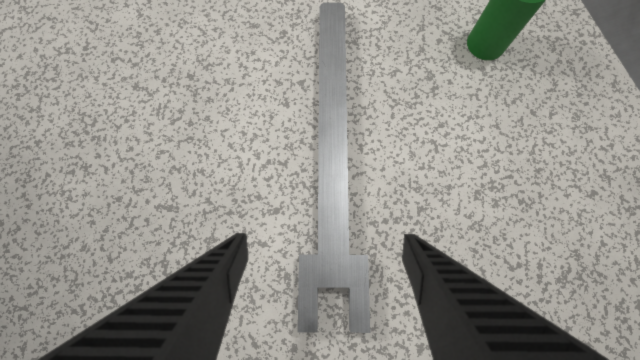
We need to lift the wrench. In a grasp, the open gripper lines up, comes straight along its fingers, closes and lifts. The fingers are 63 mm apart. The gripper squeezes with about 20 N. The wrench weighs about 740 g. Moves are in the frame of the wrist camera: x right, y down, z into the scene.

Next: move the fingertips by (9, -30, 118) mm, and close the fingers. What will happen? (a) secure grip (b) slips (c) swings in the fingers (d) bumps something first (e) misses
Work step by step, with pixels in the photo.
Open fingertips: (292, 176) and (377, 176)
Their height above the table: 21 mm
Way in: clear.
Between the pads: nothing. They close 6 mm short of it.
Answer: e

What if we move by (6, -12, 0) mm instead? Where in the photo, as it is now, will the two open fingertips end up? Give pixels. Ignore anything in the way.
(262, 217) and (417, 218)

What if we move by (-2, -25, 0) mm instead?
(242, 185) and (397, 185)

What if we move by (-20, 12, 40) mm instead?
(224, 254) and (345, 254)

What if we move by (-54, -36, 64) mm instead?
(178, 165) and (284, 165)

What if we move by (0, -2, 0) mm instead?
(247, 241) and (402, 242)

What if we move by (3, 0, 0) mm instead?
(255, 246) and (410, 247)

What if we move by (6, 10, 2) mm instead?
(263, 270) and (416, 271)
